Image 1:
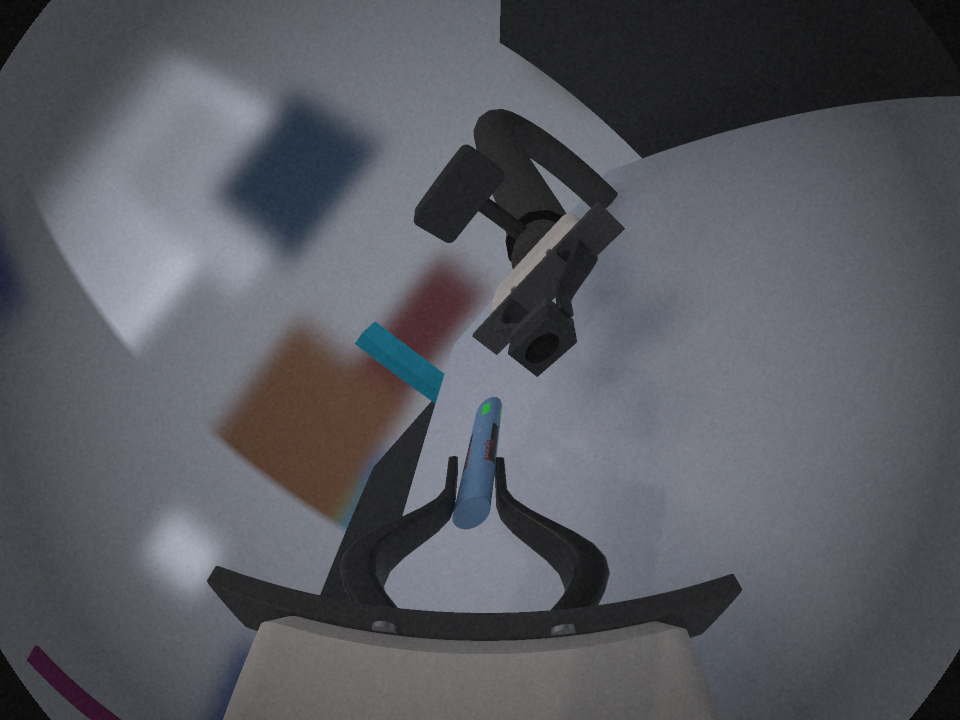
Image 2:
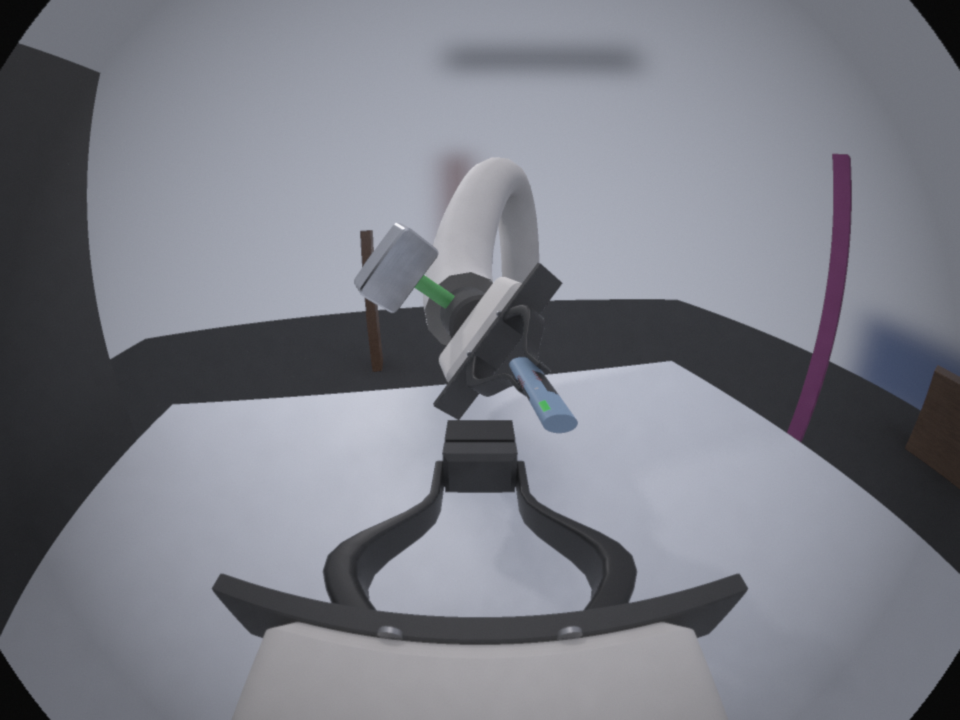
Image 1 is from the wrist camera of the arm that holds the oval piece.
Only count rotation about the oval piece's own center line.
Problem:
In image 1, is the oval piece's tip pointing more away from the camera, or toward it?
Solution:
away
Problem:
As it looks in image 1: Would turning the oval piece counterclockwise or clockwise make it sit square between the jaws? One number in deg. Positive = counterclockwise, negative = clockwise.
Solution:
26
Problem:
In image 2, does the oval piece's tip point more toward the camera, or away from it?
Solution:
toward
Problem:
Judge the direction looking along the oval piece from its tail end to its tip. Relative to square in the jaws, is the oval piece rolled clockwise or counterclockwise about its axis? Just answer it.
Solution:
clockwise
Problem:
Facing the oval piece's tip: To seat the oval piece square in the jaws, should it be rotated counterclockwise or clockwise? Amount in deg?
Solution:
clockwise, 26°
